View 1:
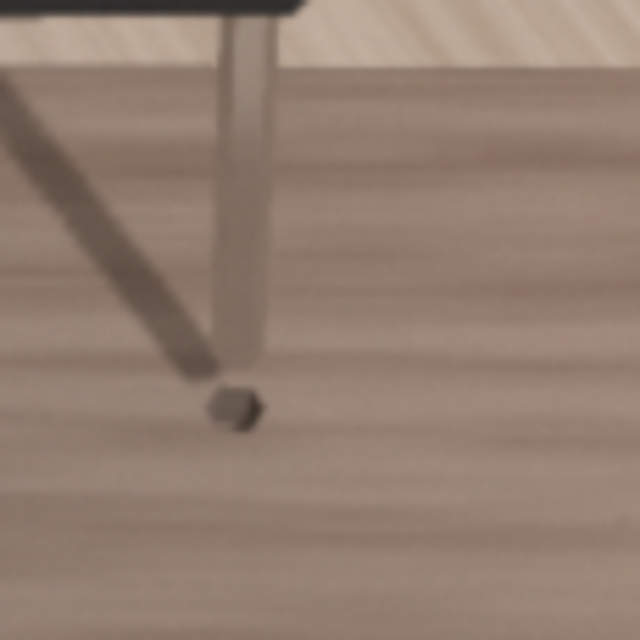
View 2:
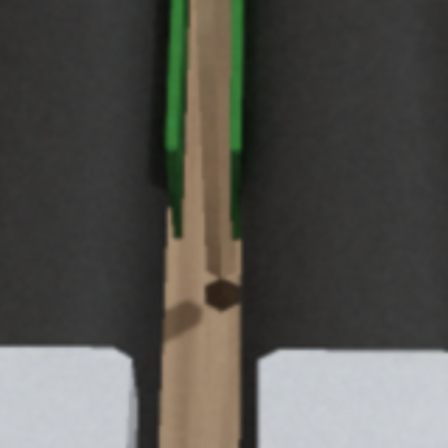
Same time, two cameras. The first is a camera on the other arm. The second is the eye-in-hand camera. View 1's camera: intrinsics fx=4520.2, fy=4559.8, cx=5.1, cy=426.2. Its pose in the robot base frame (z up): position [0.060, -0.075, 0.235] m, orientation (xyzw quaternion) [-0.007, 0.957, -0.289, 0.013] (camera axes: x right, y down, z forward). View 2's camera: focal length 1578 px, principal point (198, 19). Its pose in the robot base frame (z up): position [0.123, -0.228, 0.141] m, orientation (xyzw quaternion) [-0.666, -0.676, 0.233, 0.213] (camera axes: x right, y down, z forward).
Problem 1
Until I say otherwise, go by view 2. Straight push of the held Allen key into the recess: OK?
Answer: Yes. It's lined up and straight, so push it straight in.
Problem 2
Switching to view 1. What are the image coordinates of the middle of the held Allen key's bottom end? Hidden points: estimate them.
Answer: (236, 352)
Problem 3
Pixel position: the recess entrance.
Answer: (234, 408)
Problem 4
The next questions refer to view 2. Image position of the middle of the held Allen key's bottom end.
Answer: (221, 264)
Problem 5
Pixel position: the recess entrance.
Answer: (221, 294)
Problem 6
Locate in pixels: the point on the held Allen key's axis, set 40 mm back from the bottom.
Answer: (215, 3)
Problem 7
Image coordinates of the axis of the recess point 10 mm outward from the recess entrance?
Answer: (220, 244)
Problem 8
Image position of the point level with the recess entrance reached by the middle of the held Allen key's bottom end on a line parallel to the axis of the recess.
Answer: (222, 294)
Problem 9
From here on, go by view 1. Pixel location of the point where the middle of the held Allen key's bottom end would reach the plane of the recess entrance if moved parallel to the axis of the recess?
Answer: (234, 409)
